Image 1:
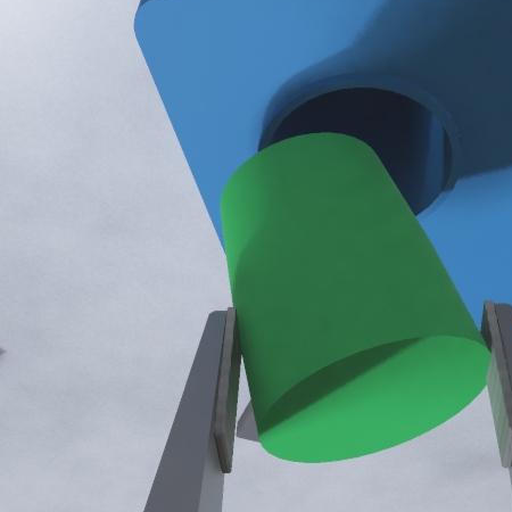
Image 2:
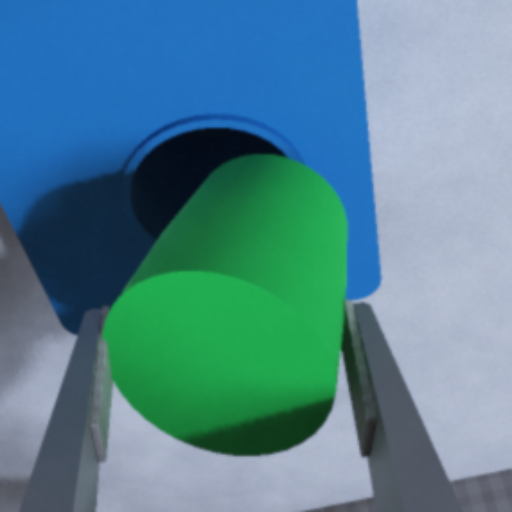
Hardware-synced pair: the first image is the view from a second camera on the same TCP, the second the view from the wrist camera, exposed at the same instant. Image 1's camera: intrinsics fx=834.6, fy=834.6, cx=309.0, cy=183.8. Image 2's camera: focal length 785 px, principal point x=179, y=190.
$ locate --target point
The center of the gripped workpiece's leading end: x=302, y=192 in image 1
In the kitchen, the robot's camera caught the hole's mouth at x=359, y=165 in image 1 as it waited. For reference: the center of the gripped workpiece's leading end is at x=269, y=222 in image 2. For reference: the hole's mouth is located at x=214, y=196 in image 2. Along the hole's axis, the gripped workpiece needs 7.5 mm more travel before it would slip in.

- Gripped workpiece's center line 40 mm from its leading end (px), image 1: x=378, y=403
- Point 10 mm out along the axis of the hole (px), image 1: x=361, y=202
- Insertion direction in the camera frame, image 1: [0.01, -0.65, 0.76]
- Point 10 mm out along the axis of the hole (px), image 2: x=216, y=232
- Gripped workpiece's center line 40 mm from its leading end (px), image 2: x=214, y=369
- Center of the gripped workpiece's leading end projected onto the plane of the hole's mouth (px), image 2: x=266, y=196
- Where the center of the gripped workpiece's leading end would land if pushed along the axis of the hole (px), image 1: x=302, y=165

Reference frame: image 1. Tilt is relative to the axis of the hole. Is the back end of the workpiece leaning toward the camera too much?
No

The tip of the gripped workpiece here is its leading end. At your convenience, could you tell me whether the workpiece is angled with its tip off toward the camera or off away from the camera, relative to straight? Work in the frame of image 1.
Toward
